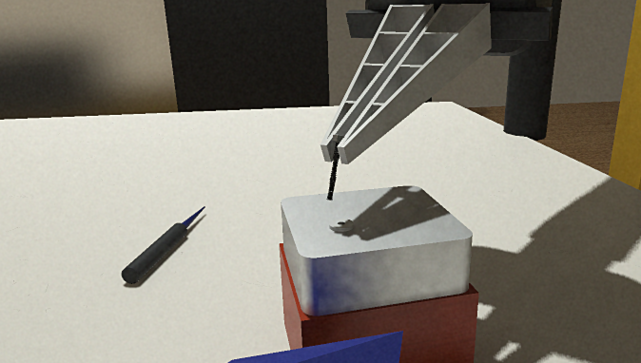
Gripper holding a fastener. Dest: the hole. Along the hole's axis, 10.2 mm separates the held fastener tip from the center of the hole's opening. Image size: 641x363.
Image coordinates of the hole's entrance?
(341, 223)
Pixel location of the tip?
(329, 200)
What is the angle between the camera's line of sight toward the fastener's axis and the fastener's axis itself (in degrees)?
88°
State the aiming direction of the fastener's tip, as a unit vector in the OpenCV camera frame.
[-0.16, 0.99, 0.01]
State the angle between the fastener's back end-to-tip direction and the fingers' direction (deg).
47°
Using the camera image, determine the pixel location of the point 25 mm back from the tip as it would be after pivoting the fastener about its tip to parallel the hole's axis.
(327, 139)
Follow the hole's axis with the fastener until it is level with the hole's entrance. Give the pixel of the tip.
(330, 223)
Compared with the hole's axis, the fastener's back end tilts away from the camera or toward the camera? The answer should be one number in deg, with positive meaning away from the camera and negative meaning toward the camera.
19
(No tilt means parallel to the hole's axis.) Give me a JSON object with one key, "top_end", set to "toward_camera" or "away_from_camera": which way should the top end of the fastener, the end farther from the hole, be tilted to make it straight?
{"top_end": "toward_camera"}
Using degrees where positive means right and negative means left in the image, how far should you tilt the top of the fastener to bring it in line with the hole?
-10°
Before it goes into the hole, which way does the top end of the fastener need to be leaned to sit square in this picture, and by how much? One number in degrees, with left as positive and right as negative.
10°
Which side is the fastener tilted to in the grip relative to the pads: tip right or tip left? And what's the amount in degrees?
0°
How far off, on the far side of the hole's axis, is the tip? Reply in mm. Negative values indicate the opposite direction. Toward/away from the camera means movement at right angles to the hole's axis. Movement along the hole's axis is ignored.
-0.2
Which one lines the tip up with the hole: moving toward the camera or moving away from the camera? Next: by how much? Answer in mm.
Away, 0.2 mm
